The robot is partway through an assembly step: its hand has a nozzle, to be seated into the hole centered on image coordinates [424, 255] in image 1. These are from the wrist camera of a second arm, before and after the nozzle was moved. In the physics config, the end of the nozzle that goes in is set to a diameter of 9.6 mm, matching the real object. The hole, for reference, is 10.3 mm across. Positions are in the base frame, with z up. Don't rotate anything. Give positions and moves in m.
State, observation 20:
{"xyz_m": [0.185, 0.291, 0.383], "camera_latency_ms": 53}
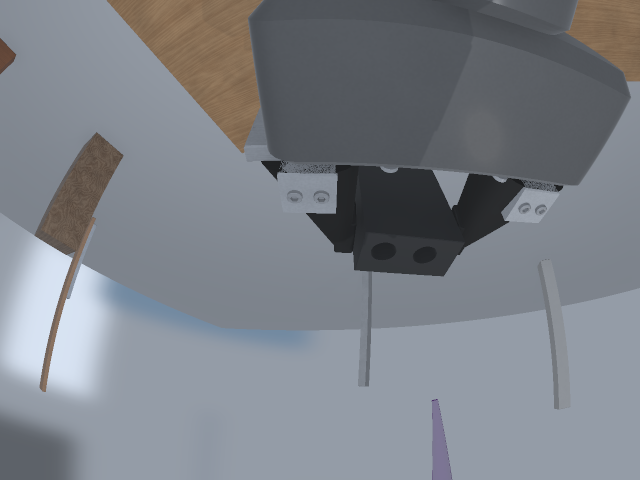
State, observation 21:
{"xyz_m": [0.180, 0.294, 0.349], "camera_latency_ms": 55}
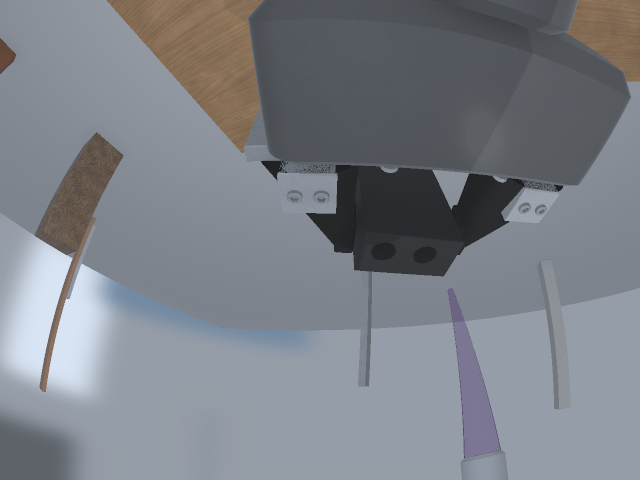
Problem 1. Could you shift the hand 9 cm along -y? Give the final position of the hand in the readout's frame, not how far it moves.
[0.180, 0.204, 0.349]
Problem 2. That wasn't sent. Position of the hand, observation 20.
[0.185, 0.291, 0.383]
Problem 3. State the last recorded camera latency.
55 ms
